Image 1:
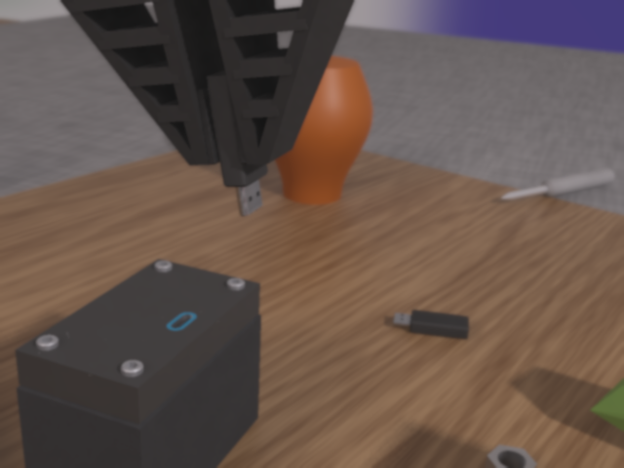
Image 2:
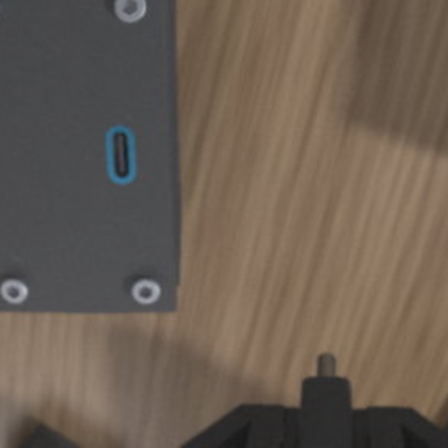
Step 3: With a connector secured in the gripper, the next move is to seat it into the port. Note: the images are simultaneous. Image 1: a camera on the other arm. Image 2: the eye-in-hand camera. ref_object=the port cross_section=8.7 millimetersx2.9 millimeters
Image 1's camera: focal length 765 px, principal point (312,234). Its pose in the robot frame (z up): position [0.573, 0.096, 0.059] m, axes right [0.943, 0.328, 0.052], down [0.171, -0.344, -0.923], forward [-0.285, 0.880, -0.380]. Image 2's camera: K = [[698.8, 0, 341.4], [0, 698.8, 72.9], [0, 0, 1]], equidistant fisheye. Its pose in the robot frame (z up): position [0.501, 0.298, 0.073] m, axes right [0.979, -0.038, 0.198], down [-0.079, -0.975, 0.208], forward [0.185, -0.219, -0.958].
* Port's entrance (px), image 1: (181,321)
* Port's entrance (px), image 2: (120,155)
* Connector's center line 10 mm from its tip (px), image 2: (325,426)
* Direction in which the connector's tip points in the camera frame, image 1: [0.12, 0.94, 0.32]
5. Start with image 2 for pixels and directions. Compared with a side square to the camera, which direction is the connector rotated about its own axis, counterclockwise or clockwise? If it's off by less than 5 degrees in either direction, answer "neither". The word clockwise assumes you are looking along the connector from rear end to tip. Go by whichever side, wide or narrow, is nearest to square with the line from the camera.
neither
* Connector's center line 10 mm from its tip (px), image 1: (244,166)
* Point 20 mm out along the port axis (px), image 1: (180,254)
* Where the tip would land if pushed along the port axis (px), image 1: (247,378)
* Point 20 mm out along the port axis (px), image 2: (107,198)
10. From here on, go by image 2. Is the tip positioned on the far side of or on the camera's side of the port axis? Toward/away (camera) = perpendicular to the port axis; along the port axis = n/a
Far side
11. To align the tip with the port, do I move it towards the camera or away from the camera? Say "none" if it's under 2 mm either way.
Towards
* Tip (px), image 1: (251,210)
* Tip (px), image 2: (326,376)
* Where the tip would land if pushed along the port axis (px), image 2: (284,237)
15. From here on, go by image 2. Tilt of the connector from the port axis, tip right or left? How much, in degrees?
Right, 11 degrees
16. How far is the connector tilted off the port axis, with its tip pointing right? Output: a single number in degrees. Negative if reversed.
11
